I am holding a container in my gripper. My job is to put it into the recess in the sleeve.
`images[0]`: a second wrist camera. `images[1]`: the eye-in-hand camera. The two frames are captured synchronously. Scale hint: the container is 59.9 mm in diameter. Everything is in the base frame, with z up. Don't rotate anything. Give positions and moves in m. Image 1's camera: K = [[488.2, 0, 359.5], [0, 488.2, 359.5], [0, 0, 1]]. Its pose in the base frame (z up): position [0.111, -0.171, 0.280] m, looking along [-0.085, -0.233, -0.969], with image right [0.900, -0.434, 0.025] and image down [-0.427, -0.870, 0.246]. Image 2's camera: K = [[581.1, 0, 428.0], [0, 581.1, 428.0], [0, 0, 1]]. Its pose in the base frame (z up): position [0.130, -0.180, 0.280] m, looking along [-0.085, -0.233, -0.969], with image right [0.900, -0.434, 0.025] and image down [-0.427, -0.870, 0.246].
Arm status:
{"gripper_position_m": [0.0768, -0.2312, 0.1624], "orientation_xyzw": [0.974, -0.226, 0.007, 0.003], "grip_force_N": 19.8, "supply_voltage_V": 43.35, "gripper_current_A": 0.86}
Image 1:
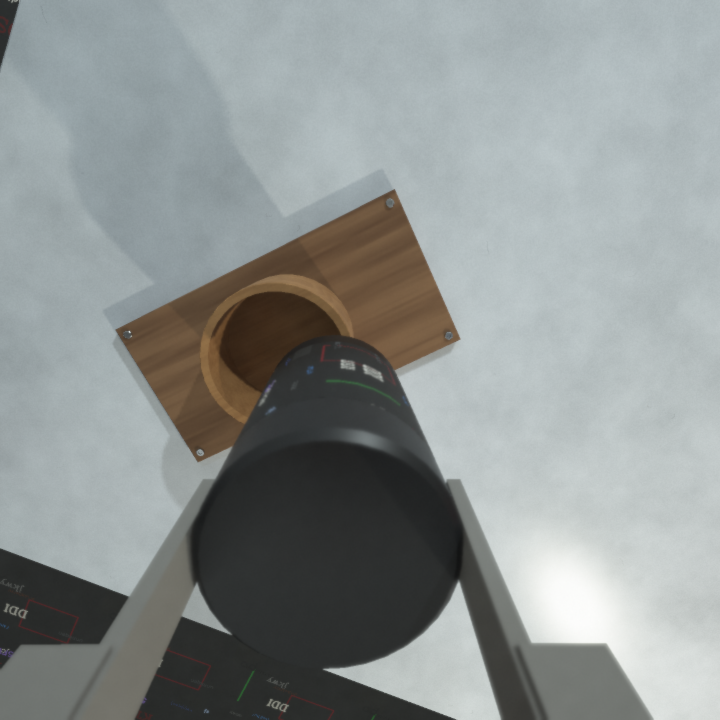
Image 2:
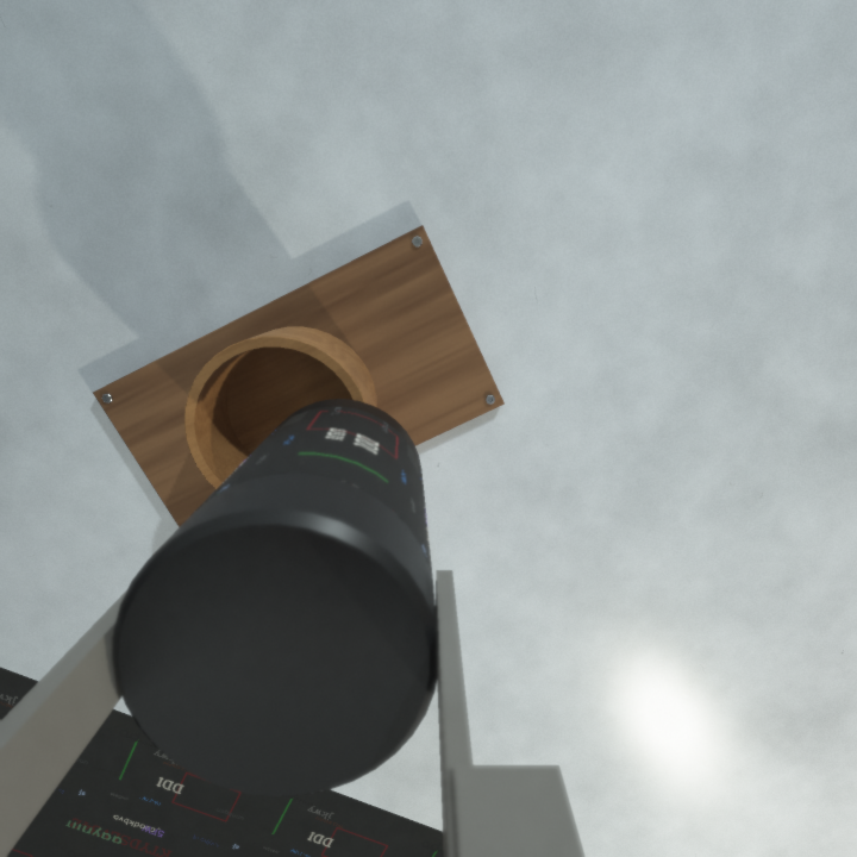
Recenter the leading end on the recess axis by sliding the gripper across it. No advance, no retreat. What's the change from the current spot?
[-0.0185, 0.0245, 0.0000]
